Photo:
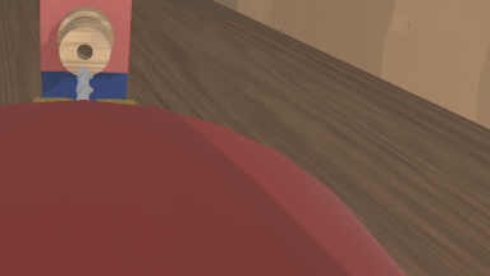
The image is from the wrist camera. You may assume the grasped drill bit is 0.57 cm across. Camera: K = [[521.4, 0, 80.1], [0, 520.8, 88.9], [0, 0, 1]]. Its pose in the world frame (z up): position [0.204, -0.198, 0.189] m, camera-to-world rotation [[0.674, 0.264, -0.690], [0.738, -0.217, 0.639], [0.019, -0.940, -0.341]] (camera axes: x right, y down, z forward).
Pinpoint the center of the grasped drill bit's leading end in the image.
[85, 72]
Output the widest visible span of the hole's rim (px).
16 px
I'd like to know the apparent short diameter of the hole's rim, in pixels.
16 px
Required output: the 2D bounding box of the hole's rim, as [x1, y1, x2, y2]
[76, 44, 93, 59]
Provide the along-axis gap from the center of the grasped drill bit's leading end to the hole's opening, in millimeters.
9.5 mm
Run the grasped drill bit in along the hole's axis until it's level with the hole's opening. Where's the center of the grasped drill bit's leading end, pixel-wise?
[85, 64]
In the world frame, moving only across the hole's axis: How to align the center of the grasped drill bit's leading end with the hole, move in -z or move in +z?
+z
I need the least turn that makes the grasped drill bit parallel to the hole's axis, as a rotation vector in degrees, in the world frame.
[0, 0, 0]
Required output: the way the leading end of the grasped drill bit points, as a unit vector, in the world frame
[-0.73, 0.69, 0.00]
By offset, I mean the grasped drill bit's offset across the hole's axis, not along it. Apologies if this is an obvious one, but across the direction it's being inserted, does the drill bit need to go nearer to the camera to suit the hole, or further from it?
nearer
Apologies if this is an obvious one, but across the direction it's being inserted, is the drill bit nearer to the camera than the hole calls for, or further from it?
further
